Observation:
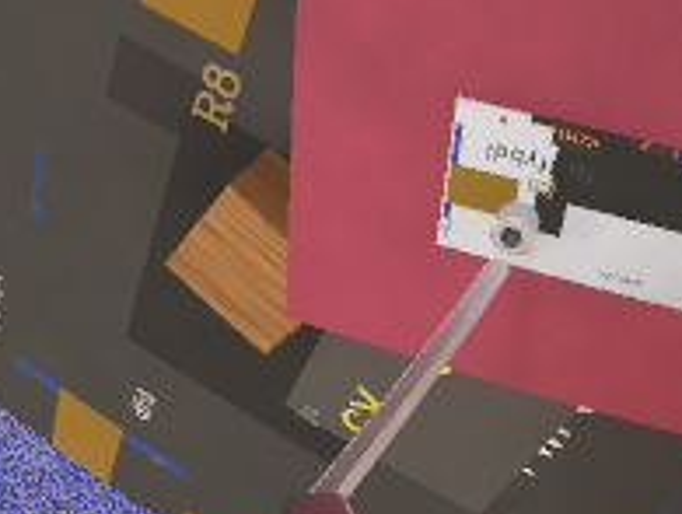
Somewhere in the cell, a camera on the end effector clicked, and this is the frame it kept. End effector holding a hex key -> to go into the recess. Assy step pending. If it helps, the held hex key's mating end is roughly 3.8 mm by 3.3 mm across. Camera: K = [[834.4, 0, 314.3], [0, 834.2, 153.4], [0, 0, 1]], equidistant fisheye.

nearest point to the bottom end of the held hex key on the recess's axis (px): (498, 267)
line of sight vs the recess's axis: 34°
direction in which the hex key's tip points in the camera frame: [0.50, -0.35, 0.79]
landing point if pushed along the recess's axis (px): (510, 238)
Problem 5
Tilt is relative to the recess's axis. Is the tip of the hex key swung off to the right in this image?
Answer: Yes.
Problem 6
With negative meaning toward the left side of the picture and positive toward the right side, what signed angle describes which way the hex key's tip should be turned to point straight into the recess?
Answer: -7°
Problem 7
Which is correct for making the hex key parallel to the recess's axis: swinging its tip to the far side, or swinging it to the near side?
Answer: near side
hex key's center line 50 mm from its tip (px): (339, 481)
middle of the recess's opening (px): (511, 238)
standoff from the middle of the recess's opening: 8.7 mm
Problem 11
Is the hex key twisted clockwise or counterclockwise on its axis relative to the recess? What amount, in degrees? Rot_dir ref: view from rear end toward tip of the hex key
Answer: Hard to tell from this view: somewhere between 20° clockwise and 22° counterclockwise. A closer look or another angle would help.
